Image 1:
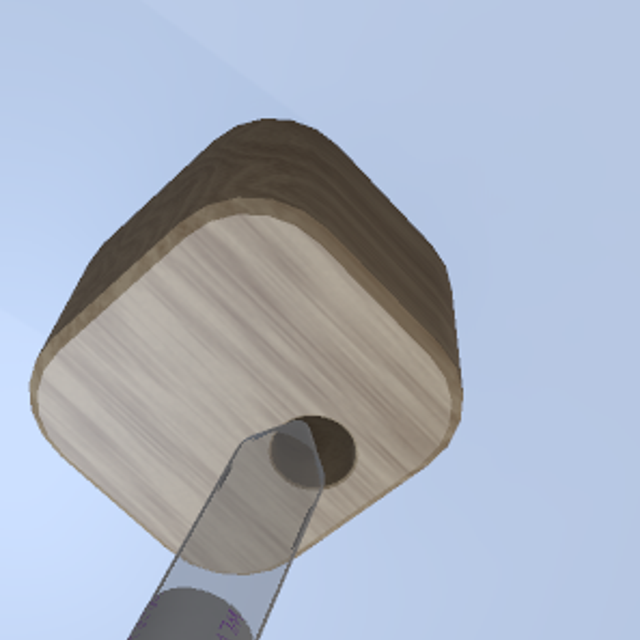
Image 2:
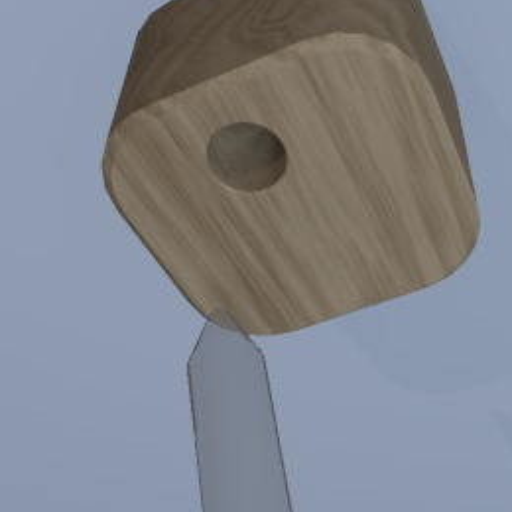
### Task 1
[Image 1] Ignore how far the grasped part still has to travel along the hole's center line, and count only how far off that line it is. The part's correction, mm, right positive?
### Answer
2.0 mm
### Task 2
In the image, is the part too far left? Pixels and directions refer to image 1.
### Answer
Yes
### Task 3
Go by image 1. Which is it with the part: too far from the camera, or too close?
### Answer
Too close to the camera, 13.5 mm.
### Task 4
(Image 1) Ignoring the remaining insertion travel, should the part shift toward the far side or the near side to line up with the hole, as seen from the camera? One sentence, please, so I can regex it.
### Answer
It should shift toward the far side.
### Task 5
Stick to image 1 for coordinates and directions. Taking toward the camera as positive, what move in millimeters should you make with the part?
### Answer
-13.5 mm
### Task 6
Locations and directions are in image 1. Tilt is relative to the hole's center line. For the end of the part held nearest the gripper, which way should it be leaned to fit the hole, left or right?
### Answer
right
